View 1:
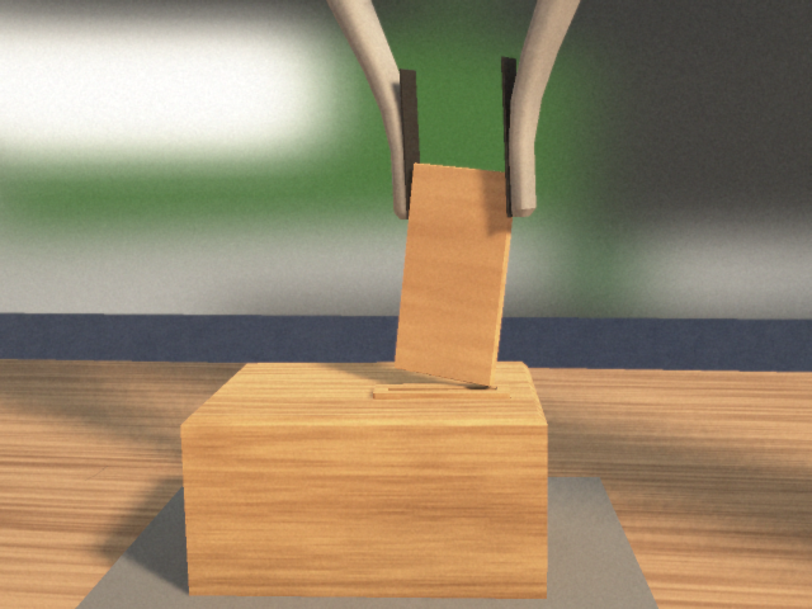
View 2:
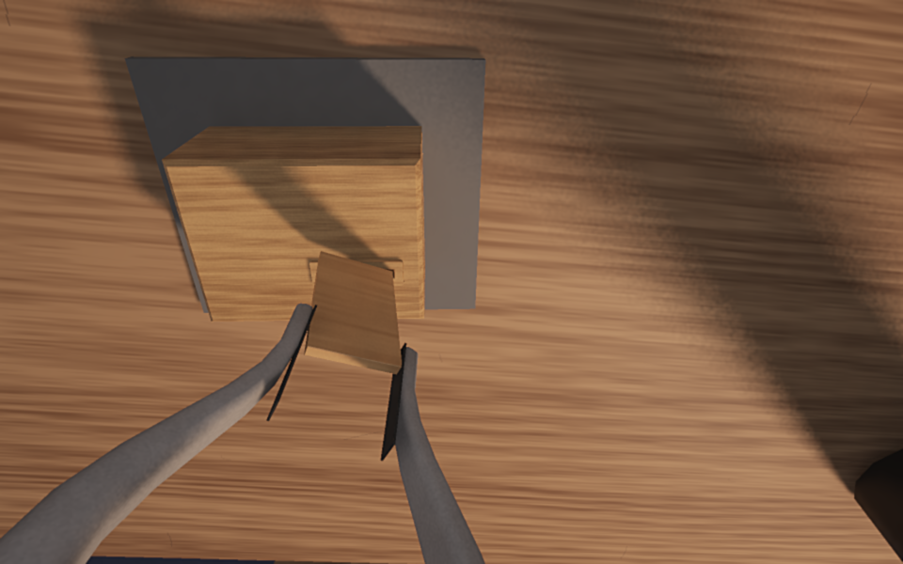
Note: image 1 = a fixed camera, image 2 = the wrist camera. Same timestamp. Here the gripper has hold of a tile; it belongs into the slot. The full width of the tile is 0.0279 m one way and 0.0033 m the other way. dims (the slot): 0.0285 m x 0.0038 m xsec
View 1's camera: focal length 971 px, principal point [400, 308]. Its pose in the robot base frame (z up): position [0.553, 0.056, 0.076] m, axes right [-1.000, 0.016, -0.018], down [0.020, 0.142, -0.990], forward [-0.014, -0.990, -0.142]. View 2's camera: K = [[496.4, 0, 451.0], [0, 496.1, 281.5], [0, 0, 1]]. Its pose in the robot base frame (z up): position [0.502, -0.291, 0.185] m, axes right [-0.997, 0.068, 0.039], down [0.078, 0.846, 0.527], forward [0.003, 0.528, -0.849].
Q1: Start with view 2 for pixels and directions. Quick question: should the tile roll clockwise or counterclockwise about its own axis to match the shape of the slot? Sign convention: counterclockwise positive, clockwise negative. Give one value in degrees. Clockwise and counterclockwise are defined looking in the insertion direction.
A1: 23

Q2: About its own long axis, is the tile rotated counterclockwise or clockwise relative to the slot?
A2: clockwise

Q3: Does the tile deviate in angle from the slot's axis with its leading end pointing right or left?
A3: left

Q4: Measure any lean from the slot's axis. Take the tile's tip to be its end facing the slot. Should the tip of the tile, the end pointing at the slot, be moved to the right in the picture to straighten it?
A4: Yes

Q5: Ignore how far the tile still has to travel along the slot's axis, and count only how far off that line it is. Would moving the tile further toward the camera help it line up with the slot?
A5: No

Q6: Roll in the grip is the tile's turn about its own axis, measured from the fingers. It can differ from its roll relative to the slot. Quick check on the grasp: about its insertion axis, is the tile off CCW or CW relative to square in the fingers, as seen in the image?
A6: CCW

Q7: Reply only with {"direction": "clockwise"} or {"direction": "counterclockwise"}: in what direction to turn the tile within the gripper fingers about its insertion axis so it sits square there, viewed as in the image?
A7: {"direction": "clockwise"}
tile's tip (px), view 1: [443, 376]
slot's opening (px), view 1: [441, 388]
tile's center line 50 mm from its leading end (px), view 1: [462, 189]
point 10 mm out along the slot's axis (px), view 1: [441, 351]
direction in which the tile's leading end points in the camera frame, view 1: [-0.09, 0.98, 0.15]
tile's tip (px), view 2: [356, 264]
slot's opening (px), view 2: [357, 274]
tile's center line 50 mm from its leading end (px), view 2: [354, 348]
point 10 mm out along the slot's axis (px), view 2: [354, 288]
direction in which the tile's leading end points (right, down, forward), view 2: [-0.15, -0.53, 0.84]
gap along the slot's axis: 2.1 mm
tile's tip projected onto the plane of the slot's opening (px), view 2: [356, 262]
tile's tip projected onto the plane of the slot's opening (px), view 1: [443, 383]

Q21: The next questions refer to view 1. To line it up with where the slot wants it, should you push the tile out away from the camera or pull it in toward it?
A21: Pull in

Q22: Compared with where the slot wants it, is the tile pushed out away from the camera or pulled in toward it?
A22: Pushed out
